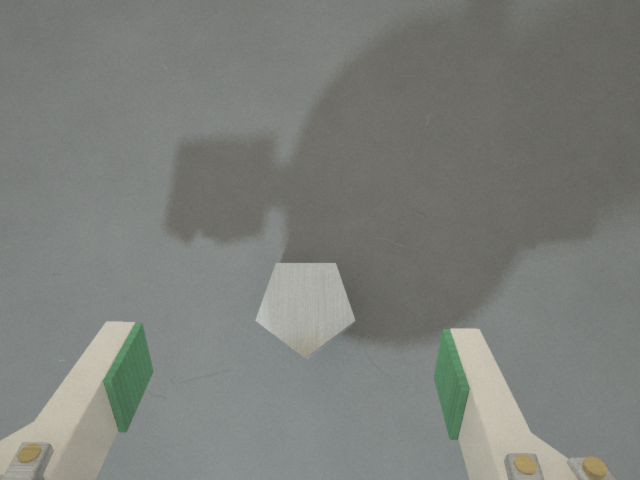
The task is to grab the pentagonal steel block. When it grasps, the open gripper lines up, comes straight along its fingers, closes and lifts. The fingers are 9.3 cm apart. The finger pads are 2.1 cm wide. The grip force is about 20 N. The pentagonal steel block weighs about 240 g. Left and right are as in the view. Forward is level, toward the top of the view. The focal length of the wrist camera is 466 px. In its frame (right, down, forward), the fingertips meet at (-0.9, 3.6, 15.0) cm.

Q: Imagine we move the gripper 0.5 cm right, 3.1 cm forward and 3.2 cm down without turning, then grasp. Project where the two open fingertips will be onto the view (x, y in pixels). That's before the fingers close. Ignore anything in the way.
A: (196, 273) and (425, 277)

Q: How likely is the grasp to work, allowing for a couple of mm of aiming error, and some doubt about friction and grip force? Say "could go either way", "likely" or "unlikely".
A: could go either way

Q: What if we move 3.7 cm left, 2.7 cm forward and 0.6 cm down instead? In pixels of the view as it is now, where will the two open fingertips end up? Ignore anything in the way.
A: (58, 268) and (322, 273)

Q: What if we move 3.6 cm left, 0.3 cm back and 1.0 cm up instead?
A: (14, 357) and (323, 364)

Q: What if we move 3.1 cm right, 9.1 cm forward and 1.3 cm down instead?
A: (259, 115) and (491, 118)

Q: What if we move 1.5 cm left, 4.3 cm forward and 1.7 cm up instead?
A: (93, 203) and (391, 208)
